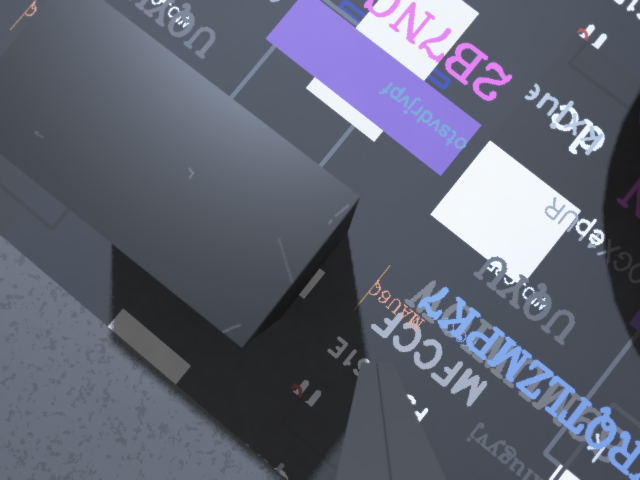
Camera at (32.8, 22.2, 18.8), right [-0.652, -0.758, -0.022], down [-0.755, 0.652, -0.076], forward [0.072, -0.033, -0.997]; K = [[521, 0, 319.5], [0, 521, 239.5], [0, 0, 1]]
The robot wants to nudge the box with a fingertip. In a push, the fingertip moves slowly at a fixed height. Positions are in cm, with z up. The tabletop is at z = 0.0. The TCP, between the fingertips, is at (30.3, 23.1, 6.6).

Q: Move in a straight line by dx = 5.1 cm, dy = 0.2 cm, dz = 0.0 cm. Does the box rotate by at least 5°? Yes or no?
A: No

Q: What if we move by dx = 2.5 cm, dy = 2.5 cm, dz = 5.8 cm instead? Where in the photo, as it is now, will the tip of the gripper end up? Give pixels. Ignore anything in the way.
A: (123, 462)

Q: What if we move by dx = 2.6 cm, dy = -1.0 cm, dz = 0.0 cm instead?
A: (334, 273)
